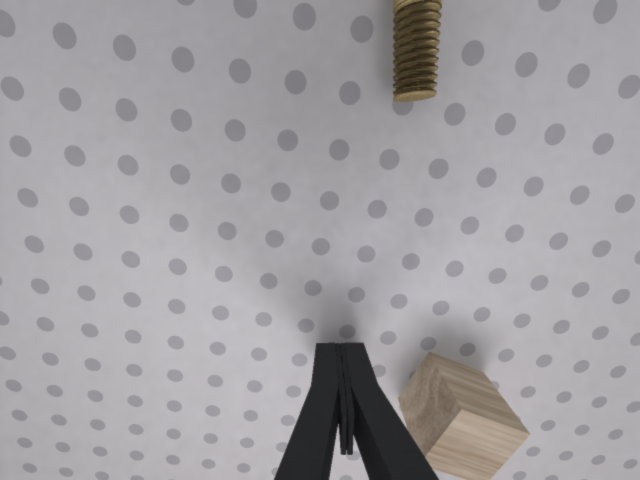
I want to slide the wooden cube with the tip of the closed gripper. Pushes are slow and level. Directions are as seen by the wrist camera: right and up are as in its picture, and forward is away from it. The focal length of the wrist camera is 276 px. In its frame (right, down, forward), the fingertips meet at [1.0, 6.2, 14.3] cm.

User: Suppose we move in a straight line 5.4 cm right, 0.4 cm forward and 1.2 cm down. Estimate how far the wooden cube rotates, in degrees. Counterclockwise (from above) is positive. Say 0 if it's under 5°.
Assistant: -29

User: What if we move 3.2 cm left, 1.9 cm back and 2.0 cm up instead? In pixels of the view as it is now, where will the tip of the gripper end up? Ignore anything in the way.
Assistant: [270, 334]
